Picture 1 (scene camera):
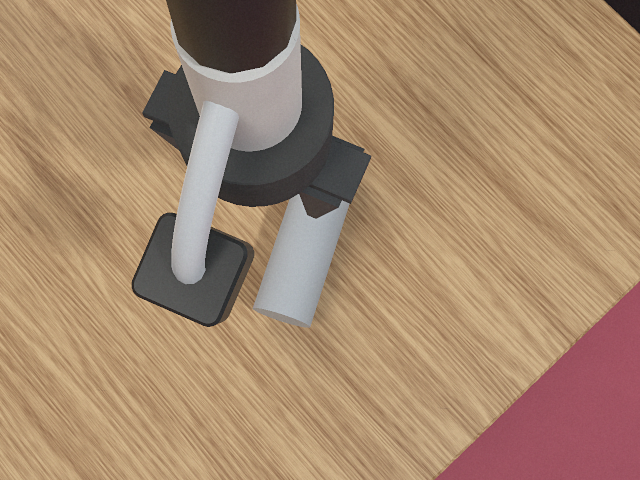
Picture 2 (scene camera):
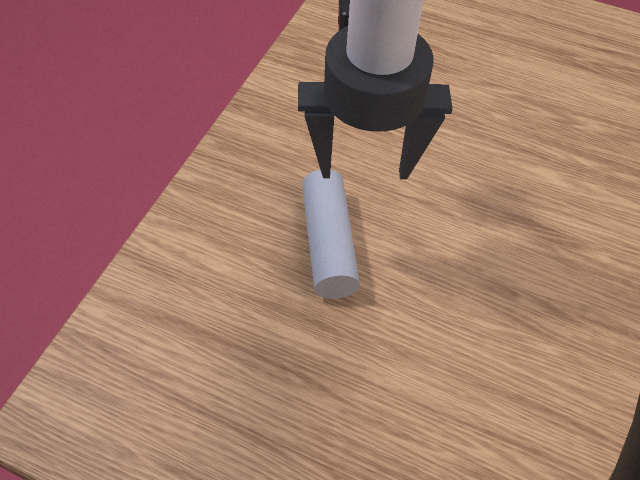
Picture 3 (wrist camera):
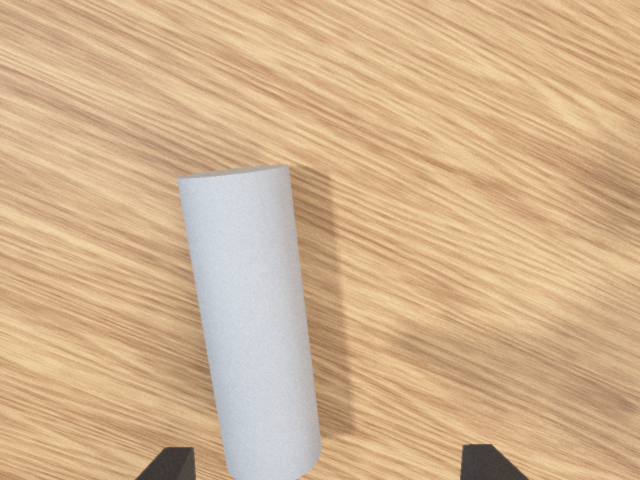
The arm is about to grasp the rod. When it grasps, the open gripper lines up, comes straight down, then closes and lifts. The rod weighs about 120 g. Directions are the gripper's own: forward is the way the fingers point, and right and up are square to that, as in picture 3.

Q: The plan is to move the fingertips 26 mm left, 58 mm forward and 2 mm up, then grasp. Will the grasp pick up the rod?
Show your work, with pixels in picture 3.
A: Open fingertips: (160, 340) and (329, 339)
Their height above the table: 43 mm
Way in: clear.
Between the pads: nothing. They close 4 mm short of it.
Answer: No.

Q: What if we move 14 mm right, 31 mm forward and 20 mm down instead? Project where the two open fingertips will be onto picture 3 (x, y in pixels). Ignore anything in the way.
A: (276, 449) and (470, 447)
